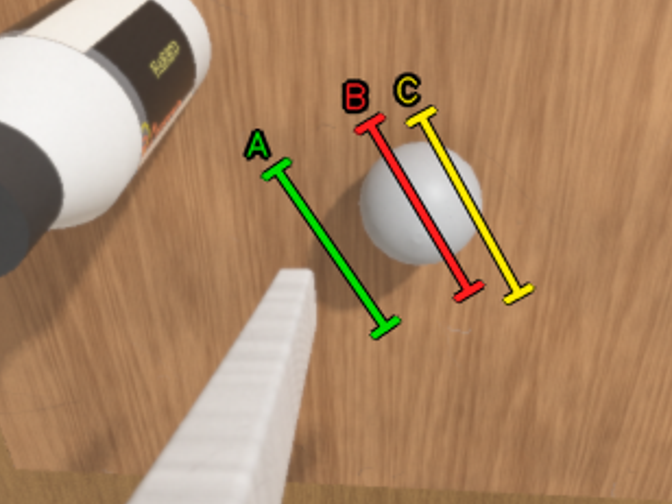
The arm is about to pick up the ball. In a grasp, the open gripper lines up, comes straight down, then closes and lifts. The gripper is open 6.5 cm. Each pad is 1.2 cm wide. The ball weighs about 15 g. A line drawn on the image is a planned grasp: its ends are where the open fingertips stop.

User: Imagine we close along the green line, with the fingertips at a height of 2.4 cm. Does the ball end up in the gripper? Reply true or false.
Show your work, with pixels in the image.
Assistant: Open fingertips: [276, 169] and [385, 327]
Way in: clear.
Between the pads: nothing. They close 0.7 cm to the side of it.
Answer: false
